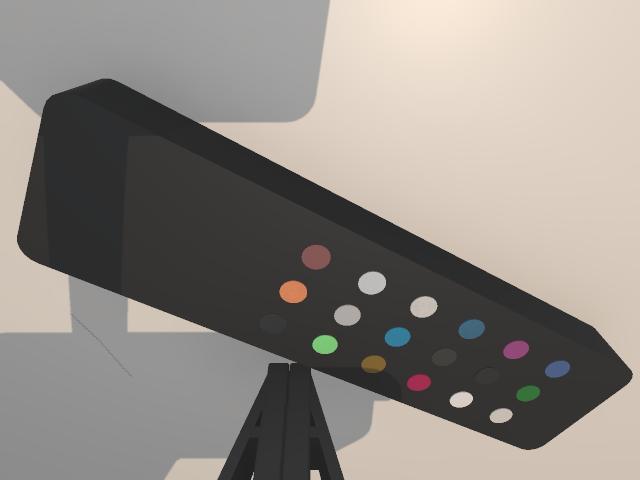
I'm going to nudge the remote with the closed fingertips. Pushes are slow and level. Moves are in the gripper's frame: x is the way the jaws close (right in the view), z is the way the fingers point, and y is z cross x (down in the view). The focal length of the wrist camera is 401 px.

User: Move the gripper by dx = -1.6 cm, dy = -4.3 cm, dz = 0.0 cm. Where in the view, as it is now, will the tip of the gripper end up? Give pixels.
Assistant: [224, 262]

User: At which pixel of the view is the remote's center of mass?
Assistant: [357, 299]

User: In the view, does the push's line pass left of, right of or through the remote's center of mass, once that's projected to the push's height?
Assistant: Left of it

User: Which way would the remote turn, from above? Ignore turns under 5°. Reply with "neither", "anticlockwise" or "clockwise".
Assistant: clockwise
